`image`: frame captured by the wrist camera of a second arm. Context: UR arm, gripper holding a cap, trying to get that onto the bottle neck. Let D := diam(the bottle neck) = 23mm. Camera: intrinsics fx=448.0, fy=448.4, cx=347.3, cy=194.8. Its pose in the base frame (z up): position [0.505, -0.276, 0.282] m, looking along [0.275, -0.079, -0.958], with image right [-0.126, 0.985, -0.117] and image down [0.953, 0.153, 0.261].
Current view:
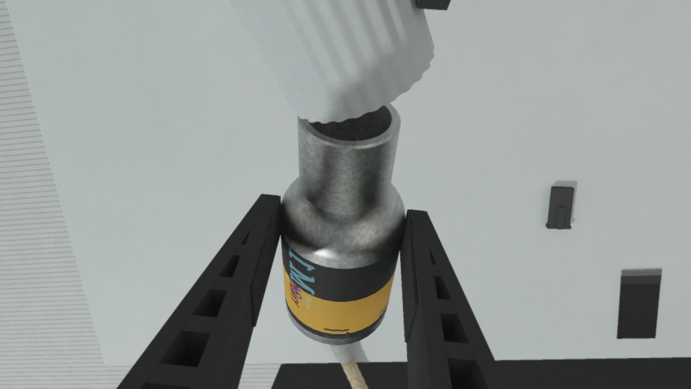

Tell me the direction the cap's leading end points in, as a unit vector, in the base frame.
[0.76, 0.43, -0.48]

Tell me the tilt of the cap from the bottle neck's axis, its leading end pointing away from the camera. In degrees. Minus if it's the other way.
+1

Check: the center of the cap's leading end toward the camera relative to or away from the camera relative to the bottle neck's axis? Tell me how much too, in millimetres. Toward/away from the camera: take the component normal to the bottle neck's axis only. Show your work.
Leading end at (359, 73), bottle neck at (349, 115)
Gap along the axis ≈ 11.3 mm
Pushed straight on, it lands at (355, 119)
Its miss has a component of 3.9 px toward the camera
Scale that way ≈ 2.56 px/mm
Offset = 3.9 / 2.56 = 1.5 mm
=> 1.5 mm toward

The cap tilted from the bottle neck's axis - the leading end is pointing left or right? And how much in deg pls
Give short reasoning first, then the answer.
Leading end at (359, 73)
10 mm back along its center line: (340, 28)
If it were straight, that would be at (363, 24)
The difference has a component of 23.2 px left
At about 5.33 px/mm, that's 23.2 / 5.33 = 4.4 mm
Its back end leans asin(4.4 / 10) = 26° that way, so its leading end points right
=> 26° right

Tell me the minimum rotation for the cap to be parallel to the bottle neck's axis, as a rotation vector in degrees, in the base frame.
[-12, -4, -23]

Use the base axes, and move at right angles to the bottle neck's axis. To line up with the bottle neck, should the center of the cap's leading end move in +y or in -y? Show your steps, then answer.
Move right ≈ -1.4 mm, along [-0.05, 0.99, -0.10]
Move away from the camera ≈ 1.5 mm, along [-0.46, -0.11, -0.88]
y: -1.4 × 0.99 + 1.5 × -0.11 = -1.6 mm
=> -y

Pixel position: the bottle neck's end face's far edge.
(351, 89)

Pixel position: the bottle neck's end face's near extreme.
(347, 145)

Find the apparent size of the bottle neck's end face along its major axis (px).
99

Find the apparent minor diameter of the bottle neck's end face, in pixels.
56

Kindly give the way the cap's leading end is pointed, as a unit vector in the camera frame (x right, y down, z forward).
[0.38, 0.67, 0.64]

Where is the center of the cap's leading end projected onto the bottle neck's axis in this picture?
(352, 68)
